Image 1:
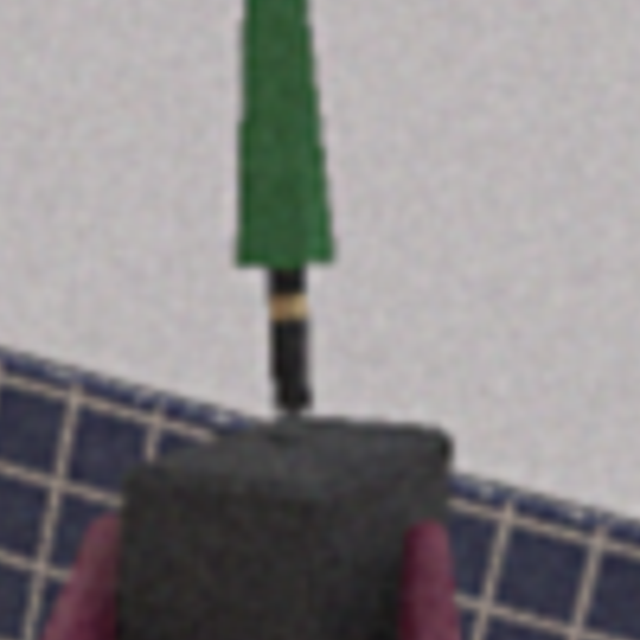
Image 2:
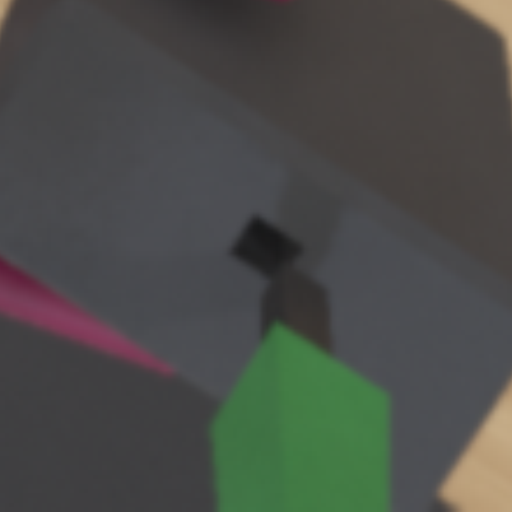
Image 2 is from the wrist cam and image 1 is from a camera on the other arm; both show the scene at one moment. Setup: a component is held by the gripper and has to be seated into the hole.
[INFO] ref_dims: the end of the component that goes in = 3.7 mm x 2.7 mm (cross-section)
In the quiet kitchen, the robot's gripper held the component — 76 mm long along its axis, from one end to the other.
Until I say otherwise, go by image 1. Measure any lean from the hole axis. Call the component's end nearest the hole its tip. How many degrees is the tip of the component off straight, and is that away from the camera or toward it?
3°, toward the camera
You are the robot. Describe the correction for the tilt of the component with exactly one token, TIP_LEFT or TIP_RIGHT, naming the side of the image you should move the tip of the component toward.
TIP_LEFT
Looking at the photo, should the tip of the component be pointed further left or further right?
It should be pointed further left.
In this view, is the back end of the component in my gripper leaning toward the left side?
Yes
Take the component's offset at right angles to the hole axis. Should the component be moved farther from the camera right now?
No
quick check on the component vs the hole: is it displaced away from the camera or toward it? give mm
away from the camera, 2 mm
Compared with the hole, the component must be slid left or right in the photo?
Left
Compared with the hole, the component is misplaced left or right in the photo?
Right
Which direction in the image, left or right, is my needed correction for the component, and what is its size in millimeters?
Left, 1 mm
